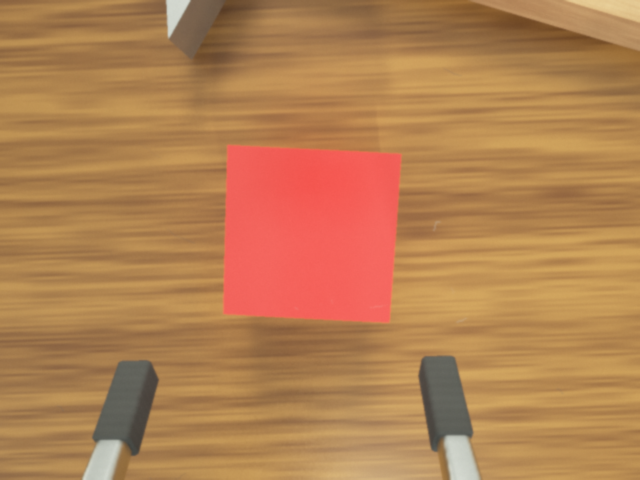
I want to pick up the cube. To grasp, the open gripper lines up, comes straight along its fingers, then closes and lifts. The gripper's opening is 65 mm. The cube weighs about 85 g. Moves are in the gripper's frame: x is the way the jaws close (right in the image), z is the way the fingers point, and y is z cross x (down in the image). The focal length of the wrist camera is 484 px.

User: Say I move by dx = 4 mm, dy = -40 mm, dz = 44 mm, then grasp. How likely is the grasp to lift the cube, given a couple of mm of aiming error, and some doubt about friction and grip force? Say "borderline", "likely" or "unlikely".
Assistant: borderline

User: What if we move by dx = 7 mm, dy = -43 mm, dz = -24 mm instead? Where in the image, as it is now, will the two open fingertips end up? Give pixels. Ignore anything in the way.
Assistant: (95, 346) and (526, 340)

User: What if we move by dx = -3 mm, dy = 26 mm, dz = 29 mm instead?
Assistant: (189, 338) and (388, 335)

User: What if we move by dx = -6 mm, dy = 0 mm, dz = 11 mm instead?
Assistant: (144, 334) and (391, 330)

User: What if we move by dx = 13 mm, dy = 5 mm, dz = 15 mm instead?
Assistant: (221, 332) and (456, 328)

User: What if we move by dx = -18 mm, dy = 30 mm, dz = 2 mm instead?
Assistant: (123, 421) and (345, 418)

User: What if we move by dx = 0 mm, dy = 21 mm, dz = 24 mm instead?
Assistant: (191, 340) and (399, 337)

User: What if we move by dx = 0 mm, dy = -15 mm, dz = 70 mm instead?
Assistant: (196, 160) and (391, 156)

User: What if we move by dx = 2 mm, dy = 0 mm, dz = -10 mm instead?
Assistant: (153, 407) and (435, 403)
